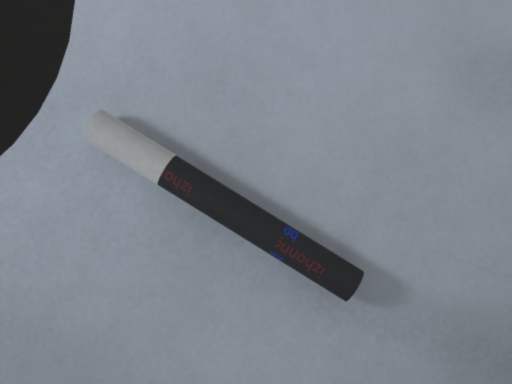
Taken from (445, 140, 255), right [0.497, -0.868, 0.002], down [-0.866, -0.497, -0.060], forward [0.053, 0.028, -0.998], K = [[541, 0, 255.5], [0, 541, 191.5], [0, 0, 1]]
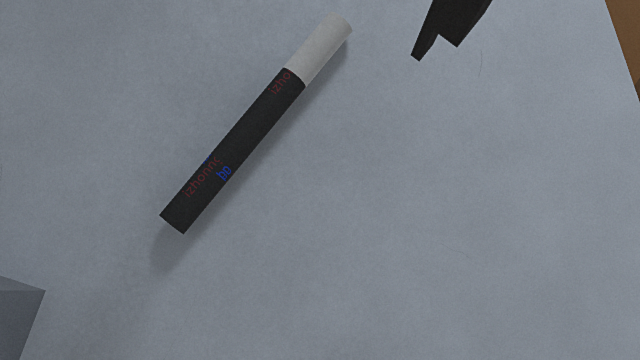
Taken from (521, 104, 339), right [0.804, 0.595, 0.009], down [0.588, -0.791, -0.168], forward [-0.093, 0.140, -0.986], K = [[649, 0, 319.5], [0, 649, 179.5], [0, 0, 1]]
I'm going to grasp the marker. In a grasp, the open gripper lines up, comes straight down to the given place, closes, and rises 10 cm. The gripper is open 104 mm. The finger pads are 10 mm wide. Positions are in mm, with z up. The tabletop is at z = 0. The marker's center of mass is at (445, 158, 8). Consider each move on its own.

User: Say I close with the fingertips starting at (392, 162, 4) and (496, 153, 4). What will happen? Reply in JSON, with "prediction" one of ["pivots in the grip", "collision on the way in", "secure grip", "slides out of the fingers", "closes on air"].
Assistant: {"prediction": "secure grip"}

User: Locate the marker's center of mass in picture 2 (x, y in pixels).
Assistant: (258, 120)

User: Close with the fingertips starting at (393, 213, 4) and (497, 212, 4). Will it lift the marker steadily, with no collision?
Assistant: Yes.

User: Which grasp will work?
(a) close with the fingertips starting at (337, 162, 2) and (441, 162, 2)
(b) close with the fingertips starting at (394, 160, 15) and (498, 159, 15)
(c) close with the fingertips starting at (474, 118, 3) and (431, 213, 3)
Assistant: (c)

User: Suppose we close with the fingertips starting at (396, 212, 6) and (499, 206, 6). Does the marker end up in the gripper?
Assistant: Yes
